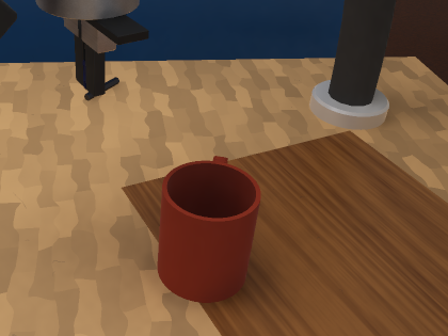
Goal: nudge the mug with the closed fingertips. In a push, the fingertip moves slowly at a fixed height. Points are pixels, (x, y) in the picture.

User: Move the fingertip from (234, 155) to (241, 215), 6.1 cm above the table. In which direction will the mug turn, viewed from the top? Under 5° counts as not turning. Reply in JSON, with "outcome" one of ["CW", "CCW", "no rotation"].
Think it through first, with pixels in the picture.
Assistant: In the picture, it goes mostly down.
The center of mass is at (206, 231). Projected to the push's height, it's at (209, 206).
The push's line passes right of the center of mass.
Pushing down, right of the center of mass, turns it clockwise.
Answer: {"outcome": "CW"}
